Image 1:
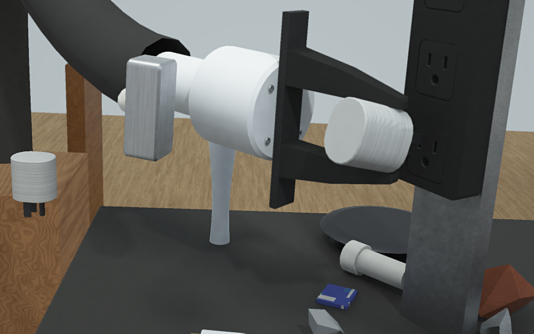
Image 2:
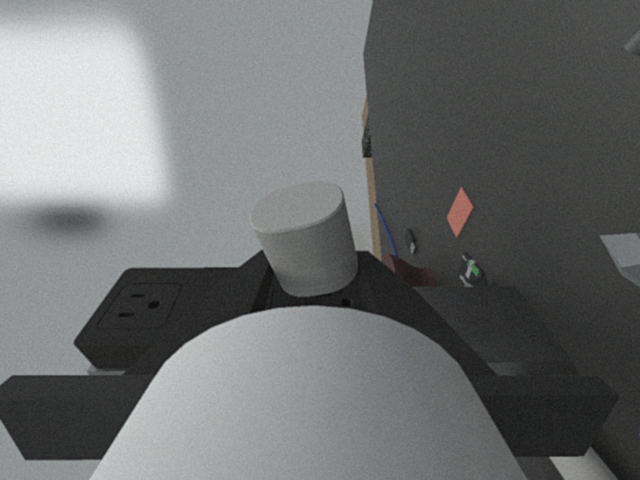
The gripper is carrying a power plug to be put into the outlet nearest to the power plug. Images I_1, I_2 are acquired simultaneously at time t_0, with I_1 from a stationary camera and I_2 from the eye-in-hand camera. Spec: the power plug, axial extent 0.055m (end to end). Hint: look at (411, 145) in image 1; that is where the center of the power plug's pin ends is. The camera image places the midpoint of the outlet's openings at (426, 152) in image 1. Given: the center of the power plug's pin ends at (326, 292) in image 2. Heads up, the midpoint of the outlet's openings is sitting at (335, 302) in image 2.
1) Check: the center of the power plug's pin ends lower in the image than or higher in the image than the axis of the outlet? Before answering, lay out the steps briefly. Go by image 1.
Tip at (411, 145), outlet at (426, 152)
Gap along the axis ≈ 10.5 mm
Pushed straight in, it lands at (424, 143)
Its miss has a component of 9.8 px up in the image
Scale that way ≈ 1.65 px/mm
Offset = 9.8 / 1.65 = 5.9 mm
=> Higher

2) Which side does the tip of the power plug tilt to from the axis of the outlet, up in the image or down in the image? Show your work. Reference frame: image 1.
Tip at (411, 145)
50 mm back along its center line: (350, 131)
If it were straight, that would be at (347, 154)
The difference has a component of 22.1 px up in the image
At about 1.78 px/mm, that's 22.1 / 1.78 = 12.4 mm
Its back end leans asin(12.4 / 50) = 14° that way, so its tip points down in the image
=> Down

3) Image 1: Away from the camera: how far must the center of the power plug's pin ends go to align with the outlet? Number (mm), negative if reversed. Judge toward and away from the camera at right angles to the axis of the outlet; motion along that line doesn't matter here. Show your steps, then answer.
Image 1: tip at (411, 145), outlet at (426, 152)
Image 2: tip at (326, 292), outlet at (335, 302)
Let g be the gap along the axis, d the offset away from image 1's camera, and s the offset downward in image 1
s ≈ -6.0 mm
In image 1 it looks 7.4 mm out along the axis: 0.71 g + 0.71 d + 0.01 s = 7.4
In image 2 it looks 4.4 mm out along the axis: 0.64 g - 0.67 d + 0.37 s = 4.4
Solving: g = 10.4 mm, d = 0.1 mm
=> -0.1

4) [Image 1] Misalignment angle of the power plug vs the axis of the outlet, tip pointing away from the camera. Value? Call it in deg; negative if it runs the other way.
4
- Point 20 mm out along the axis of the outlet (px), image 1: (401, 156)
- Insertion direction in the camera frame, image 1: [0.83, -0.12, 0.54]
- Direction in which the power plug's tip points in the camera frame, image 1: [0.80, 0.13, 0.58]
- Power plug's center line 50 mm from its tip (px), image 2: (299, 213)
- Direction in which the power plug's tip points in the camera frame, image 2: [0.23, 0.74, 0.64]
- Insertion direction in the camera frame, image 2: [-0.03, 0.78, 0.62]
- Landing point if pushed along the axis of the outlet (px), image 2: (325, 305)
